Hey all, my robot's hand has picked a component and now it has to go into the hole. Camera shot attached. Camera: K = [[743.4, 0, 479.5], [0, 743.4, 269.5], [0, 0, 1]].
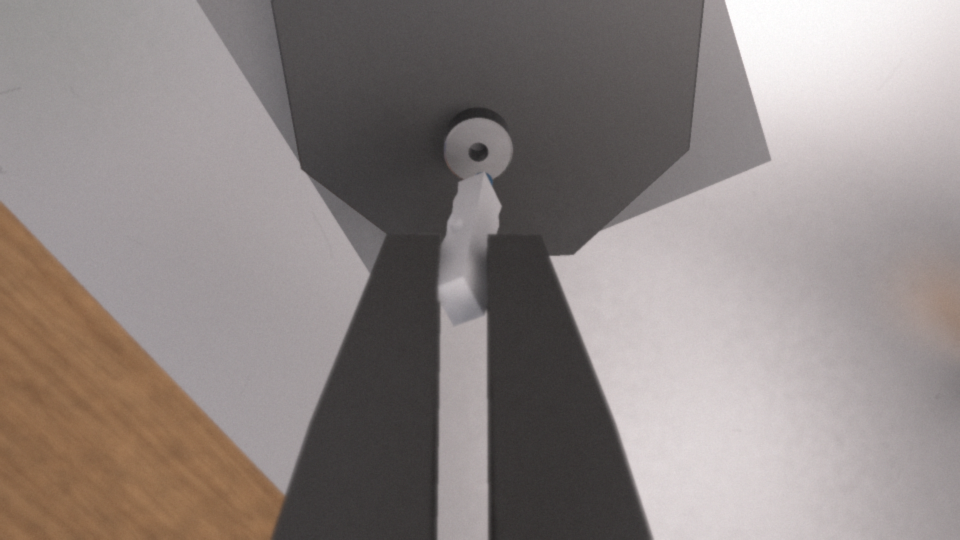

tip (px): x=482, y=181
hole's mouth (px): x=478, y=152
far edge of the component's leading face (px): x=483, y=190
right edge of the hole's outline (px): x=488, y=151
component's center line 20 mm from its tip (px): x=472, y=232
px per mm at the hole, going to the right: 5.4
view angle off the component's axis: 23.3 degrees
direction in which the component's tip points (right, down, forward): [0.08, -0.49, 0.87]
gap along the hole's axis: 10.3 mm
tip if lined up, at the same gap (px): x=479, y=173
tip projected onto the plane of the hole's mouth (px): x=481, y=159
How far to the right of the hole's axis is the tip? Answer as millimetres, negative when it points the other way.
+0.6
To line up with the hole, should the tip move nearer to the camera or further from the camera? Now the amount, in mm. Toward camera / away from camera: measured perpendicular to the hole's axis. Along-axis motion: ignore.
1.4 mm nearer
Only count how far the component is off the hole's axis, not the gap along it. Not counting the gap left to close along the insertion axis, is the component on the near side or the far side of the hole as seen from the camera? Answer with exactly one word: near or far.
far
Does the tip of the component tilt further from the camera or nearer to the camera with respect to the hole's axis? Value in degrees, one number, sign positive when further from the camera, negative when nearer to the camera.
+0.6
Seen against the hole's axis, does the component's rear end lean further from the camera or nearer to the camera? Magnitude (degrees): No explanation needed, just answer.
0.6 degrees nearer
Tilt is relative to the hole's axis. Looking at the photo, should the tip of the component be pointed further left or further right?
It should be pointed further left.
